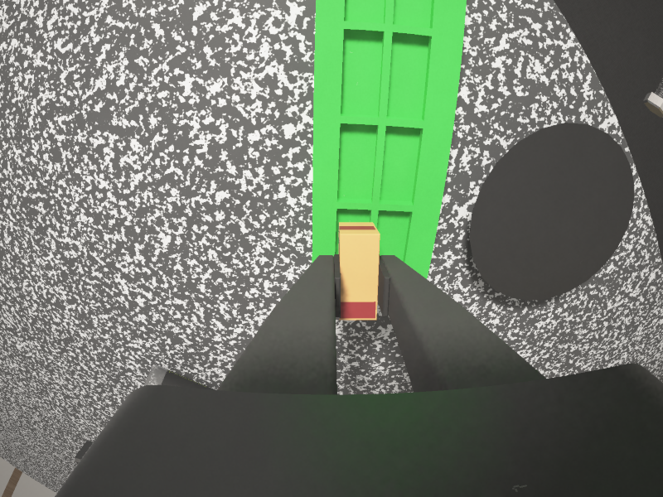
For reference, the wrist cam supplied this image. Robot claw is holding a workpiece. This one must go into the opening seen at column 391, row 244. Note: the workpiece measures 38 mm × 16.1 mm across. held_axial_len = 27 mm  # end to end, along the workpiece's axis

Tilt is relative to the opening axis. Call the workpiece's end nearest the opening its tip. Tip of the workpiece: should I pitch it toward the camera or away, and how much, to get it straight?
Toward, 17°

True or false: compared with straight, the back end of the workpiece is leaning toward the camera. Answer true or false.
true

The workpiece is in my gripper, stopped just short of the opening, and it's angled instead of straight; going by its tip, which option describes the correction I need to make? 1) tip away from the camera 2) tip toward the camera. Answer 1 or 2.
2

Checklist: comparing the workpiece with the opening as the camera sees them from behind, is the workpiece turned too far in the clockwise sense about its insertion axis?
No

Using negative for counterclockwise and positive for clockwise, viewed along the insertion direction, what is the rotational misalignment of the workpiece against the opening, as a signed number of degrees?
-2°

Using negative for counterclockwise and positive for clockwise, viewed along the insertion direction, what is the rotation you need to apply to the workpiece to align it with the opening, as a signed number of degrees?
+2°

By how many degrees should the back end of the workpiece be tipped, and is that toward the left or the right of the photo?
4°, toward the left.

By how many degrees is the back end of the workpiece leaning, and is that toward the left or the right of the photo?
4°, toward the right.

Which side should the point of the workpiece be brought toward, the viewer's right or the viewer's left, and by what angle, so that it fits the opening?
The viewer's right, 4°

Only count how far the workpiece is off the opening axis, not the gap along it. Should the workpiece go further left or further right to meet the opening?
right

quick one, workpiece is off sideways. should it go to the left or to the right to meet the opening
to the right

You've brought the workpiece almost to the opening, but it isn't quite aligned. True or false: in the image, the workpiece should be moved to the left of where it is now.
False
